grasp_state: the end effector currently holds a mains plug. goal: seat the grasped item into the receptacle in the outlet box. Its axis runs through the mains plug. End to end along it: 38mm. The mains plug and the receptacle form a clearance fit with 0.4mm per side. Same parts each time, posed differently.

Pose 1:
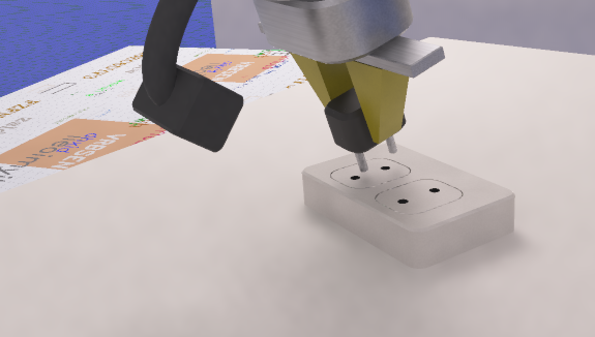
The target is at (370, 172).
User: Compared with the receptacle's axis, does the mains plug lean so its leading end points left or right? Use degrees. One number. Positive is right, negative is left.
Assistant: +13

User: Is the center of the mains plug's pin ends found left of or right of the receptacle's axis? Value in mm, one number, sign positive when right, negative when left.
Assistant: +4.7

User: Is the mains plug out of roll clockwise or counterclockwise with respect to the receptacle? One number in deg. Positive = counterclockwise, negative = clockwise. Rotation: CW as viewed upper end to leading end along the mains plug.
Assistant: -2

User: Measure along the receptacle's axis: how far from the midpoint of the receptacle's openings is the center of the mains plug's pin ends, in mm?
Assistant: 5.0 mm

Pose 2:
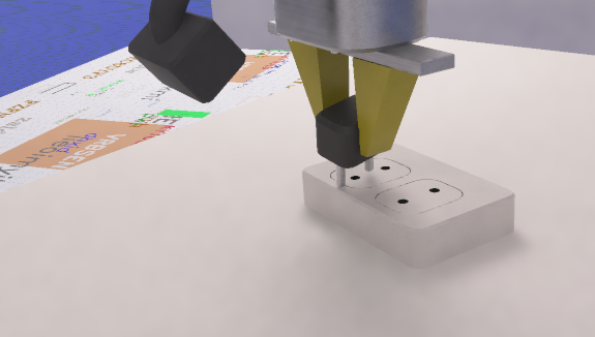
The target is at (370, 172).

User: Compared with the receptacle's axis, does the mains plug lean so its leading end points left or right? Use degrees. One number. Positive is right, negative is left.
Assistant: -2

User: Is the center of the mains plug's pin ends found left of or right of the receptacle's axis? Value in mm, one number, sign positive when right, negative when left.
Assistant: -7.6

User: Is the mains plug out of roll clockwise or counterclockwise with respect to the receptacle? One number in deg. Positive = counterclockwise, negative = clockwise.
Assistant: +8

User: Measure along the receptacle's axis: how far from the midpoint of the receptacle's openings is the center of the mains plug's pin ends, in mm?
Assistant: 1.6 mm

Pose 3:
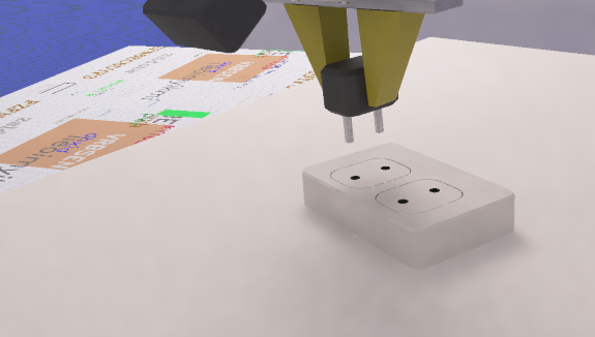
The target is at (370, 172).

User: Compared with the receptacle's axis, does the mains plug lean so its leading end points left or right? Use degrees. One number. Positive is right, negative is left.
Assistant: +3

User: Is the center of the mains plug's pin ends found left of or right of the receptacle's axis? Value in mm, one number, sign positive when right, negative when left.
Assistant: -1.9

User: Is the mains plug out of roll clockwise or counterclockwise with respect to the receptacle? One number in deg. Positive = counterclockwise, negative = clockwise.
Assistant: +2

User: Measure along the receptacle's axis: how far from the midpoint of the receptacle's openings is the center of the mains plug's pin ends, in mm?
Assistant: 18.3 mm

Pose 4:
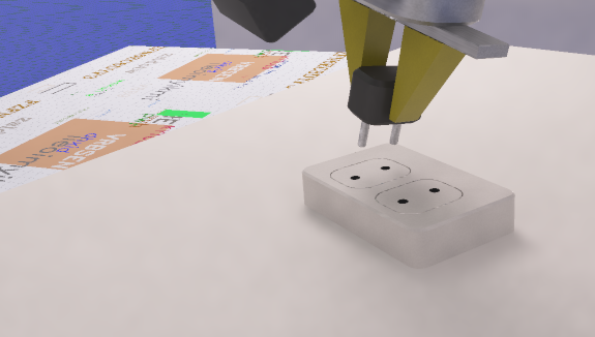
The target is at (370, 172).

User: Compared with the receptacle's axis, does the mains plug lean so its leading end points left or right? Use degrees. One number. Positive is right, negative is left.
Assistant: -12

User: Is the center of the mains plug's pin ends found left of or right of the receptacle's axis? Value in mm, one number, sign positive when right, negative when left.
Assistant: +4.2

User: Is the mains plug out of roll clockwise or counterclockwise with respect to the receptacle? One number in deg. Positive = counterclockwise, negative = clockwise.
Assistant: -6

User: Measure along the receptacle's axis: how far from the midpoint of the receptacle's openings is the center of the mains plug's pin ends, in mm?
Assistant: 13.0 mm

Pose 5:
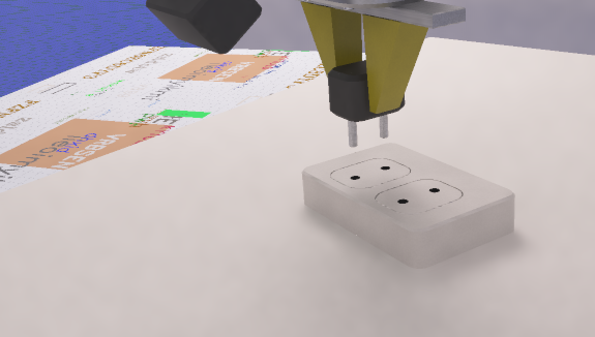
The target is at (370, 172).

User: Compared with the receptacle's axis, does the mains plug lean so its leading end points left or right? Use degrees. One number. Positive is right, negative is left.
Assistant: 0

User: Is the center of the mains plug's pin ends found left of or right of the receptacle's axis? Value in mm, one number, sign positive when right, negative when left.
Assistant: 0.0

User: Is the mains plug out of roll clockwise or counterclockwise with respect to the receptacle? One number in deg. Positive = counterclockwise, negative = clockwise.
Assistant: 0

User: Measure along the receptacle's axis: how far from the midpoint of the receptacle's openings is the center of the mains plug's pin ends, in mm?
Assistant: 16.8 mm

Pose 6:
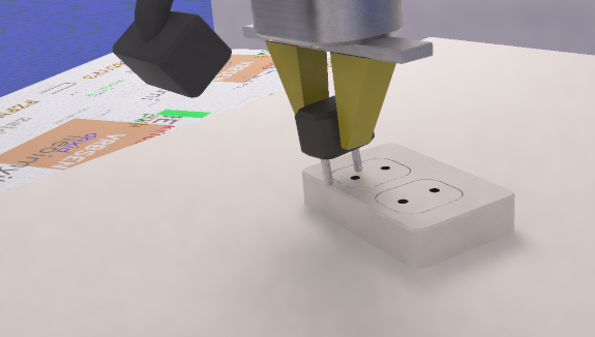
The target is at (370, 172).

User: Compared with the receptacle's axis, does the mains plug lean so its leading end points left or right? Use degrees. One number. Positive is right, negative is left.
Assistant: +7

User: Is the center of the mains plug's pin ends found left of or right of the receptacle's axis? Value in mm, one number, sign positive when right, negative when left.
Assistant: -13.2

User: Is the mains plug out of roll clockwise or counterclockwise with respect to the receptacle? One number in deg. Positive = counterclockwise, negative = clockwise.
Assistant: +4

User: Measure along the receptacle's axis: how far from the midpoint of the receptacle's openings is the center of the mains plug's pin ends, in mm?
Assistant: 1.0 mm

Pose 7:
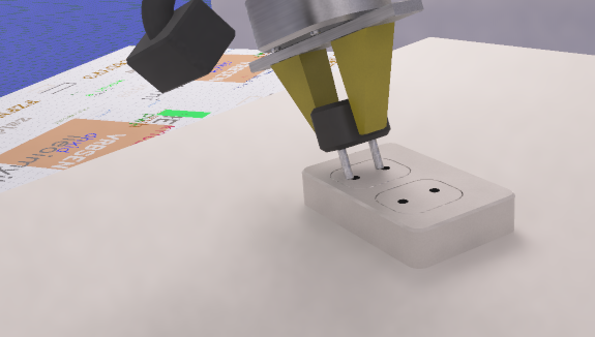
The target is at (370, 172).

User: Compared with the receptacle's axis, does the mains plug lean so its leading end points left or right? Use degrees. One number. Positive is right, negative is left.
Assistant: +13

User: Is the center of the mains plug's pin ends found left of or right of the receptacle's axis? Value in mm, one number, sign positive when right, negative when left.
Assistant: -2.7

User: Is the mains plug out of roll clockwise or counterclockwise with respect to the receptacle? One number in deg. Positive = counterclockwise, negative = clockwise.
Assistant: +1

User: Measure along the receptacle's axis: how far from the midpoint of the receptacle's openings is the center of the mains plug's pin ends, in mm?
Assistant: 0.8 mm

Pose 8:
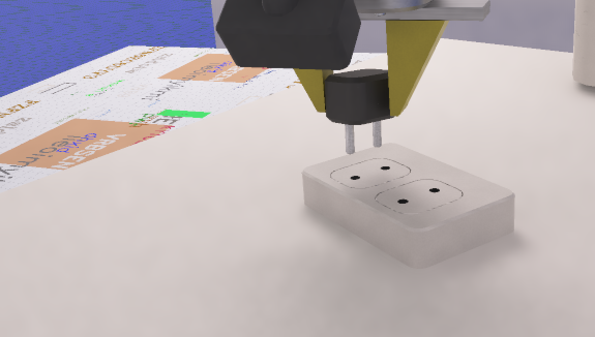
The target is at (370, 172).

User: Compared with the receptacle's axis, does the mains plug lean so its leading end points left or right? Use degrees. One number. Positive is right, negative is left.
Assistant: -1

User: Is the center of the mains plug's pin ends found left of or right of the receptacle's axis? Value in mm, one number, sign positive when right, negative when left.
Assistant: -2.6

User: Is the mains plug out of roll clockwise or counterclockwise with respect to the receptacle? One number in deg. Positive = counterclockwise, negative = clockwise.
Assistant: +9

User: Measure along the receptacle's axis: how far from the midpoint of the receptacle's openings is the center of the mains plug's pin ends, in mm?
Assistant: 13.1 mm
